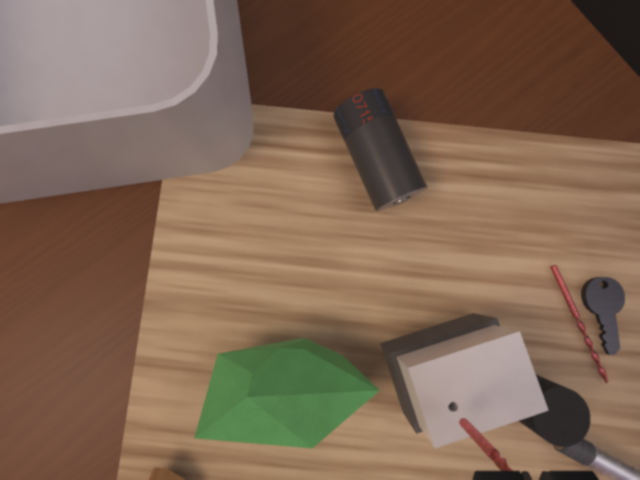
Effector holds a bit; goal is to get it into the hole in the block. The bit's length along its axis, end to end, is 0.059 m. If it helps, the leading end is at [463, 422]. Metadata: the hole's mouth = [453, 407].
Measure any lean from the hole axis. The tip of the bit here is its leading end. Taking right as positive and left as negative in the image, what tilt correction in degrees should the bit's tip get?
-3.3°
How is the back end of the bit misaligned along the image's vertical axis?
Tilted up
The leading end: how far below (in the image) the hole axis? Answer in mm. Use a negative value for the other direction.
1.7
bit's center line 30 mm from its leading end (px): [500, 461]
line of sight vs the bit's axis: 22.7°
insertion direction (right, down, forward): [0.00, 0.11, 0.99]
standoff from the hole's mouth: 9.9 mm
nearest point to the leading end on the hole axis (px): [463, 416]
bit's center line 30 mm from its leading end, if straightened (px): [507, 465]
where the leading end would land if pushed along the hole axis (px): [453, 412]
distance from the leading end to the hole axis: 1.7 mm
